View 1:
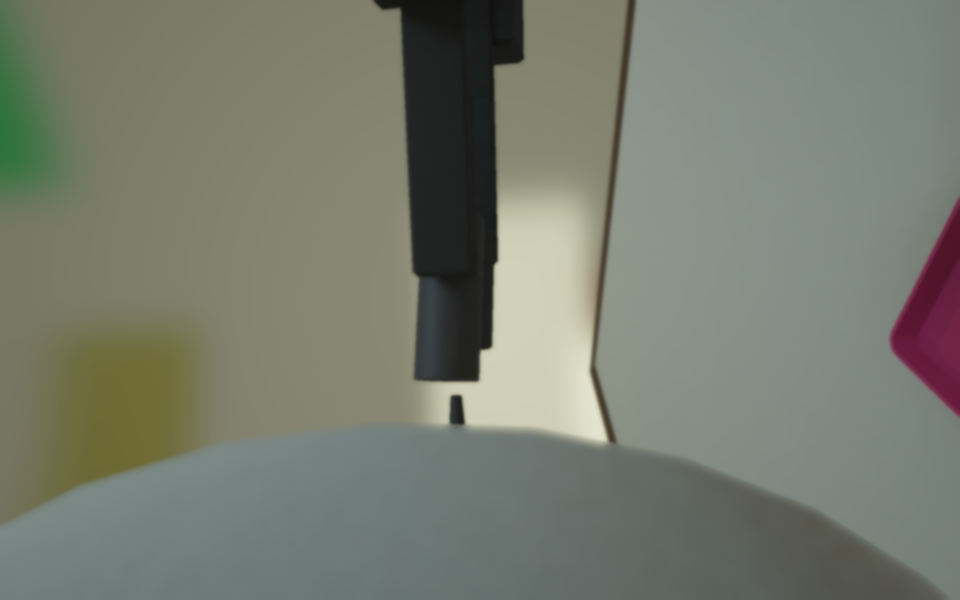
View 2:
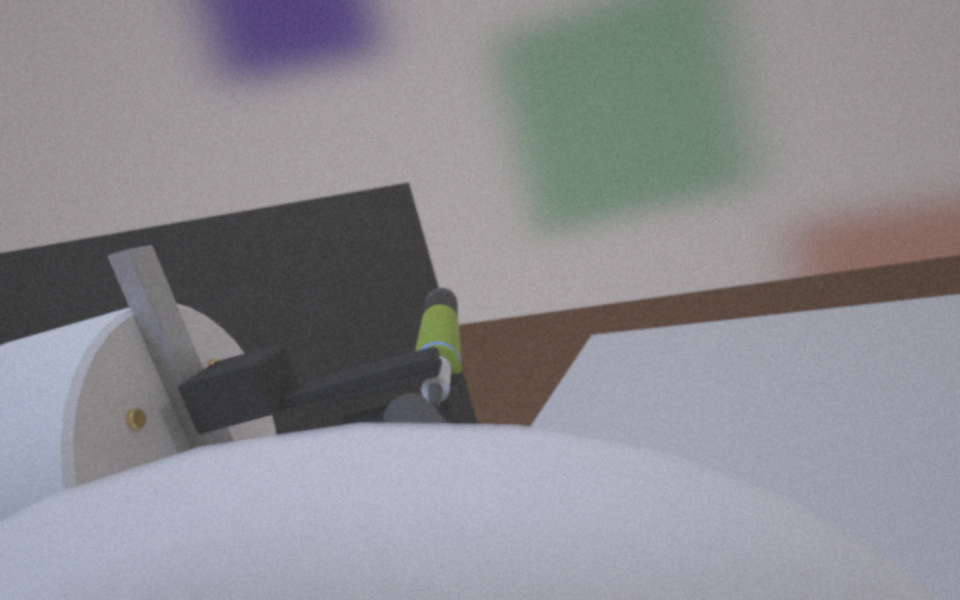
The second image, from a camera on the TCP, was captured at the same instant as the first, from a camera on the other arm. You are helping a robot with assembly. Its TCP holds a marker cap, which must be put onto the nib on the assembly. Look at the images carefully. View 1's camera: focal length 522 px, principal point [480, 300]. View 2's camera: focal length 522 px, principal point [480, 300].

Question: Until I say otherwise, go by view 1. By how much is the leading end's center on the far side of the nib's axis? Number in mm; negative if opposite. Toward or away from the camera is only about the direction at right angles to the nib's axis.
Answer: -5.5
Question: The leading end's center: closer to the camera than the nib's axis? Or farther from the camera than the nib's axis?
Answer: closer
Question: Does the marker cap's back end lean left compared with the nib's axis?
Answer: no
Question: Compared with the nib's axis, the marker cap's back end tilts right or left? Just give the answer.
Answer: right
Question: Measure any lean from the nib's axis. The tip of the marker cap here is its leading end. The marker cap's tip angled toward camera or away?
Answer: toward
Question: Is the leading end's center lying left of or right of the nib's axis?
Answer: left
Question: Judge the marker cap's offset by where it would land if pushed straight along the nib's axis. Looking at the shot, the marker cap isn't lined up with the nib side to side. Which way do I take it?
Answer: Right
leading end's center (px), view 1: [446, 381]
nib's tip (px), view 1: [456, 396]
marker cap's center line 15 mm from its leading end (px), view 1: [450, 296]
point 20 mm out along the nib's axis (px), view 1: [452, 289]
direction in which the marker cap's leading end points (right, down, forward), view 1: [-0.03, 0.98, -0.19]
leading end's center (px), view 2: [408, 417]
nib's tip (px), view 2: [434, 407]
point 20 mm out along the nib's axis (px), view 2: [431, 448]
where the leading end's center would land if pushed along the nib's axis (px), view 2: [409, 408]
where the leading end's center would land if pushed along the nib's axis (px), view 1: [447, 406]
